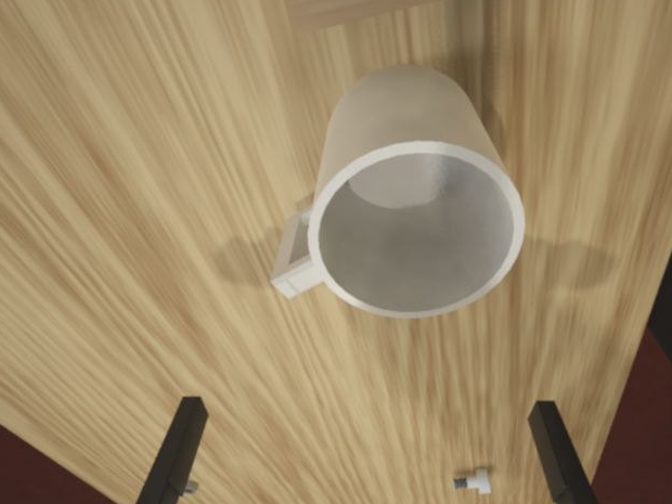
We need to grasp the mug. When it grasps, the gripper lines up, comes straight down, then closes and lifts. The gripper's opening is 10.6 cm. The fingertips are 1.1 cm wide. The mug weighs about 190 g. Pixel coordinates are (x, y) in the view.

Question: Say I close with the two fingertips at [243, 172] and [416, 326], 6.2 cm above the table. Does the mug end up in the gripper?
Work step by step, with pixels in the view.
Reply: Way in: clear.
The fingers overlap it by 2.0 cm from their tips.
Width at the pads: 3.9 cm
Once gripped, the pads press on it head-on.
Weight: about 190 g
Center of mass: [393, 186], 2.8 cm horizontally from the middle of where it's gripped
The pads can hold that.
Answer: Yes.
